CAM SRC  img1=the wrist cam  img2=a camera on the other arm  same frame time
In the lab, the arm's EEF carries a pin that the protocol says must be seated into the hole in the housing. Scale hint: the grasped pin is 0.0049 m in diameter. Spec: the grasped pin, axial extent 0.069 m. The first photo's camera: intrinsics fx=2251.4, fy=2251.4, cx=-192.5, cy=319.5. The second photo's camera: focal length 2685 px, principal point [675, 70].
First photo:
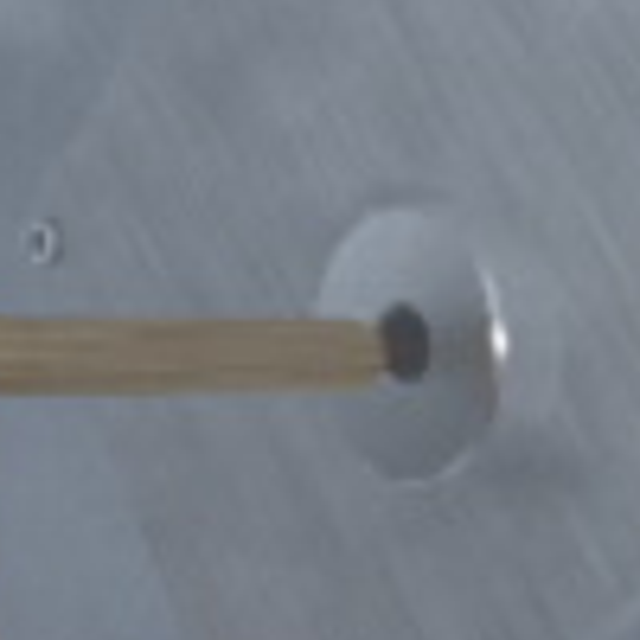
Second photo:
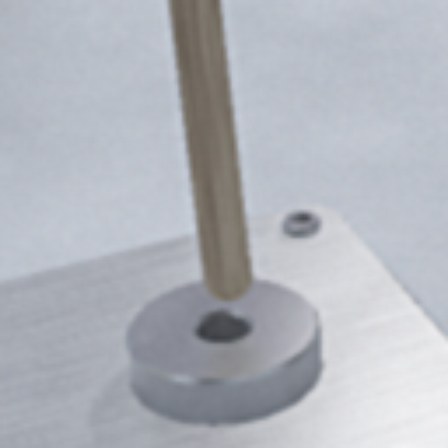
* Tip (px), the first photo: [377, 355]
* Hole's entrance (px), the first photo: [399, 345]
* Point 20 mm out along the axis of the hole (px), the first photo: [145, 357]
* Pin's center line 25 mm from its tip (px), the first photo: [46, 355]
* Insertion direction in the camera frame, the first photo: [0.91, -0.04, 0.42]
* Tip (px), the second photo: [230, 297]
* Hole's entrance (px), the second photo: [223, 326]
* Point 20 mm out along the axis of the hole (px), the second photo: [210, 147]
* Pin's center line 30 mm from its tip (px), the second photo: [196, 22]
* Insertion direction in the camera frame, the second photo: [-0.02, 0.88, 0.47]
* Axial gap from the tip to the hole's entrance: 2.7 mm
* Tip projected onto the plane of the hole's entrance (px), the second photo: [231, 321]
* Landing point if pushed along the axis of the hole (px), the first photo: [410, 353]

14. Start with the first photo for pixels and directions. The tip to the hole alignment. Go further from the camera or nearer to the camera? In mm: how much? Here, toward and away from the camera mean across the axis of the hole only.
Further, 1.0 mm

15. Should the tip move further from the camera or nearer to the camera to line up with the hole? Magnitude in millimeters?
Further, 1.0 mm

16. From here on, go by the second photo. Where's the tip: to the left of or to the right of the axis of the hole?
Right

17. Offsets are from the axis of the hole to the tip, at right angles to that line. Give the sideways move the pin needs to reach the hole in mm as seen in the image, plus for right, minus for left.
-0.9 mm
